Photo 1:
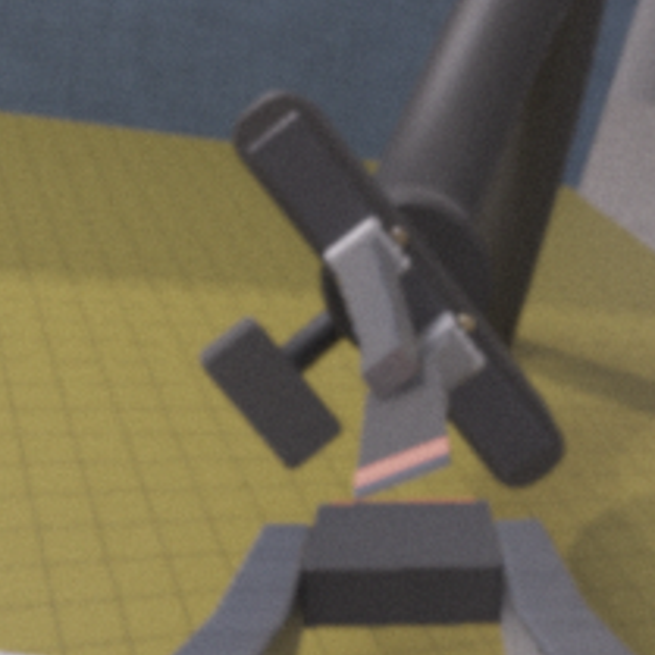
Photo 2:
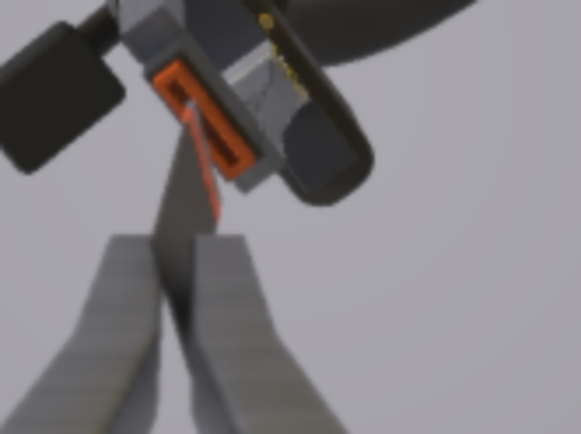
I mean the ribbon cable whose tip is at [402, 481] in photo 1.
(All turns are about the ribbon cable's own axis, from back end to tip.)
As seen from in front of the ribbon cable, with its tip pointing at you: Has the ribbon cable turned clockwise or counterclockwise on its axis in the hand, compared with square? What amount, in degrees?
clockwise, 15 degrees
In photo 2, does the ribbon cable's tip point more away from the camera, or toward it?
away
